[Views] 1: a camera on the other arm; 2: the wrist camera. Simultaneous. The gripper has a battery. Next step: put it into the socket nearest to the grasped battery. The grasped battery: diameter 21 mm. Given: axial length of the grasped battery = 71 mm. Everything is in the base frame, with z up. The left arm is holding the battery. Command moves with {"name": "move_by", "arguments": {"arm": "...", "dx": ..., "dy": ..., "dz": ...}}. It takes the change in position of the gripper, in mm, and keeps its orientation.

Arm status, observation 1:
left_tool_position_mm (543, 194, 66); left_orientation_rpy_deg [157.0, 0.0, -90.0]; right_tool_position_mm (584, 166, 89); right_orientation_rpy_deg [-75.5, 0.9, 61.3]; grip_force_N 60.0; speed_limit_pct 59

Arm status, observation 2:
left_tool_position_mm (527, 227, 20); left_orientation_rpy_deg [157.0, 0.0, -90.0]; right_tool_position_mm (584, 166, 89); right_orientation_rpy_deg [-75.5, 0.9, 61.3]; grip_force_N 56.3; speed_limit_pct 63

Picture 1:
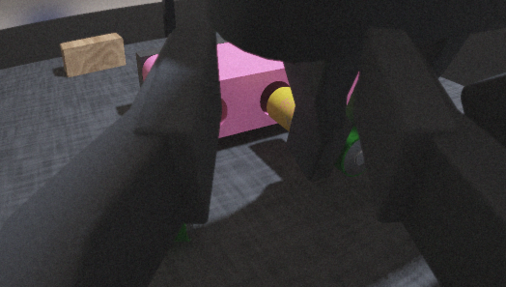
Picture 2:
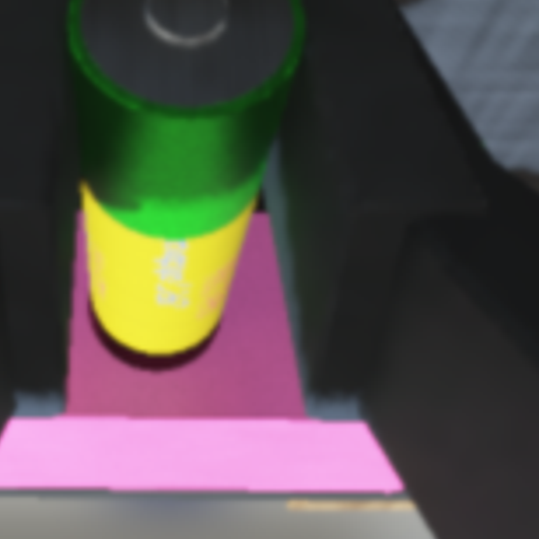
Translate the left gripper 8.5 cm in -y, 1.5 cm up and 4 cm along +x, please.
{"name": "move_by", "arguments": {"arm": "left", "dx": 40, "dy": -85, "dz": 15}}

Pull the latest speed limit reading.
63%
